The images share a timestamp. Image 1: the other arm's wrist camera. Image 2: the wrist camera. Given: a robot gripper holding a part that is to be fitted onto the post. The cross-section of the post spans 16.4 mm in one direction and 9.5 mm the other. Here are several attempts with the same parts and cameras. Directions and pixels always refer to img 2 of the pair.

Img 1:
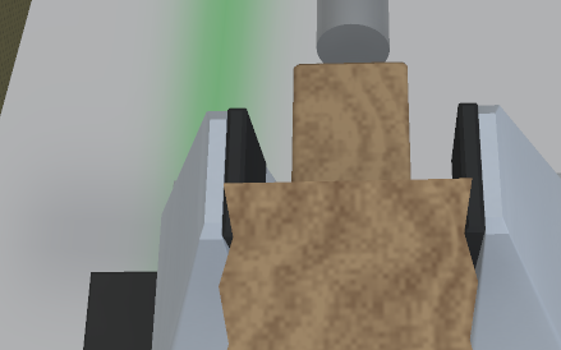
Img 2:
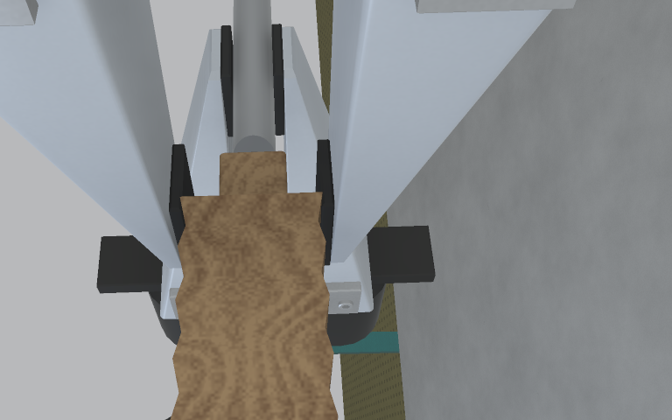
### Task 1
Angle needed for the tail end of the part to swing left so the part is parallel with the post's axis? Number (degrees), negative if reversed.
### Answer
0
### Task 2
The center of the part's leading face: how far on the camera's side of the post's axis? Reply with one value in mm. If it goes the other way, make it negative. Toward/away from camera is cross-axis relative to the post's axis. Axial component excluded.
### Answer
0
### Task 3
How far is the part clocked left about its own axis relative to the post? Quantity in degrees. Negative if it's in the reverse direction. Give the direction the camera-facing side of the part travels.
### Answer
0

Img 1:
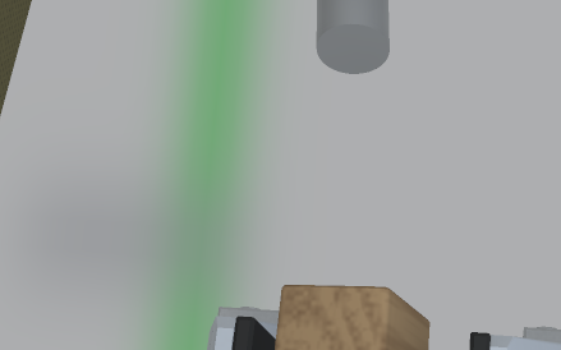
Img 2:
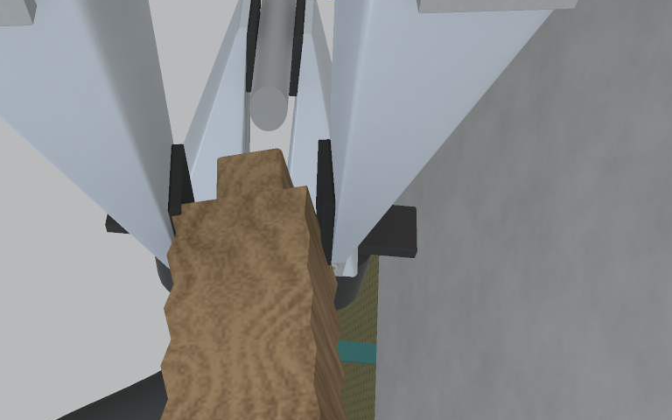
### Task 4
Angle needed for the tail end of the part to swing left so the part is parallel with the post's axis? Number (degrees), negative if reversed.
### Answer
+5
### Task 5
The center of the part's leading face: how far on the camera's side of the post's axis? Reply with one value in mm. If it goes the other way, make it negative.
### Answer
+10
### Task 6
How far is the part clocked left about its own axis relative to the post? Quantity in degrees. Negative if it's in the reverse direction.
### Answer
+15
